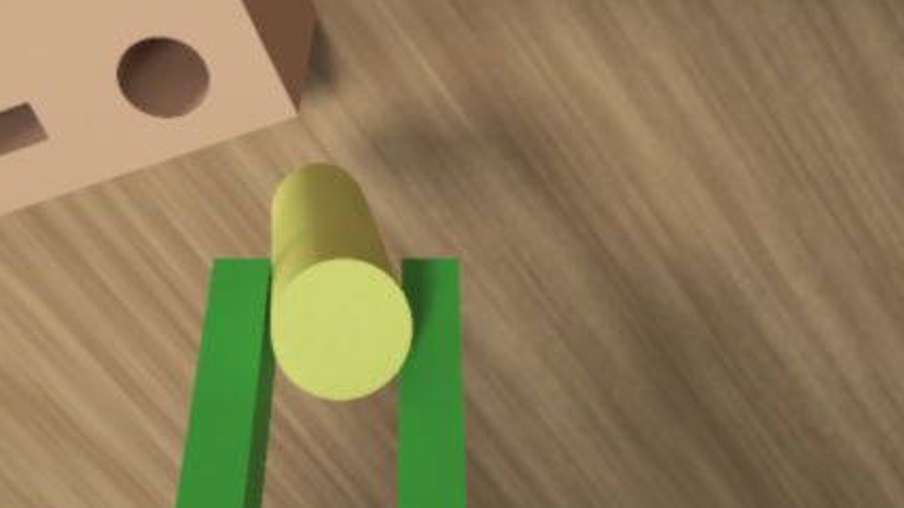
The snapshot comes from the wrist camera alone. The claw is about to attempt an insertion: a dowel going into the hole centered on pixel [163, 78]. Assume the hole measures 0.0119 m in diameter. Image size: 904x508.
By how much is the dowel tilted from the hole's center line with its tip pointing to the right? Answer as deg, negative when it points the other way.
0
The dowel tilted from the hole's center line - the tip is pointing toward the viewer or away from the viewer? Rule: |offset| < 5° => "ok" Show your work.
If it were straight, the dowel would be seen about 35° from end-on
It's seen about 9° from end-on
Its rear end leans 35 - 9 = 26° toward the viewer, so its tip points away from the viewer
Answer: away
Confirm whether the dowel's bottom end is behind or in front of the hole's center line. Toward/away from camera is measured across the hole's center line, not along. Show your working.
Tip at (319, 210), hole at (163, 78)
Gap along the axis ≈ 16.1 mm
Pushed straight in, it lands at (329, 138)
Its miss has a component of 22.2 px away from the viewer
Scale that way ≈ 6.68 px/mm
Offset = 22.2 / 6.68 = 3.3 mm
Answer: behind
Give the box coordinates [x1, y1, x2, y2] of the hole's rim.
[116, 36, 210, 118]
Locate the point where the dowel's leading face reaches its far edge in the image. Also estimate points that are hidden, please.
(308, 256)
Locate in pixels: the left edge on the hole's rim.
(117, 67)
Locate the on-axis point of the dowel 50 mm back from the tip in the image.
(336, 298)
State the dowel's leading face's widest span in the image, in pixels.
95 px
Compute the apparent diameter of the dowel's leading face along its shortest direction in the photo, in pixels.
92 px
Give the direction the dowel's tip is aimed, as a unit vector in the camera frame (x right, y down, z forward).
[-0.09, 0.00, 1.00]
